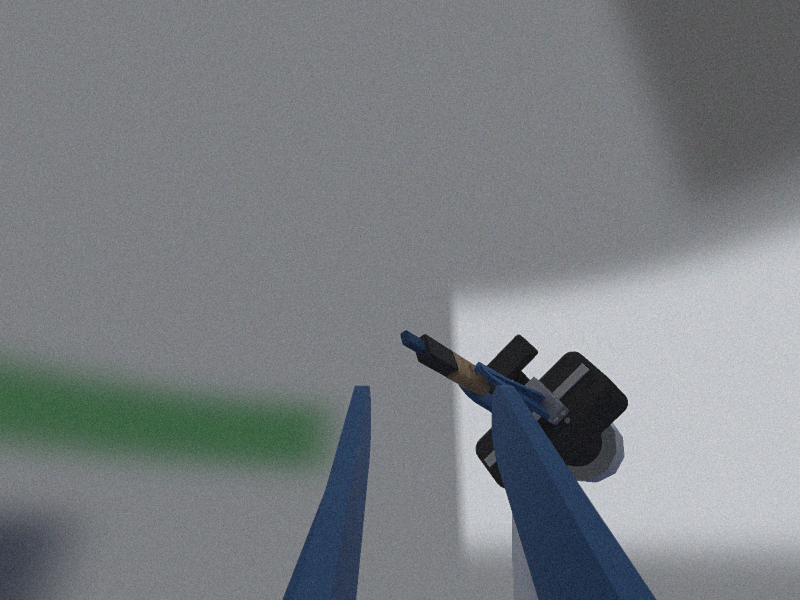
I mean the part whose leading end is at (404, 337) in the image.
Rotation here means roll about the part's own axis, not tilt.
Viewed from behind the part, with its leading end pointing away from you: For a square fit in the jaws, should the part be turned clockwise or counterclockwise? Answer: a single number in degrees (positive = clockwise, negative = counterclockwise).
18
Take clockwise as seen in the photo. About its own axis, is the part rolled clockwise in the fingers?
yes
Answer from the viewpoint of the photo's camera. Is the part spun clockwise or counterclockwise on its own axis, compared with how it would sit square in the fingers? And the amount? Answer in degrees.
18° clockwise
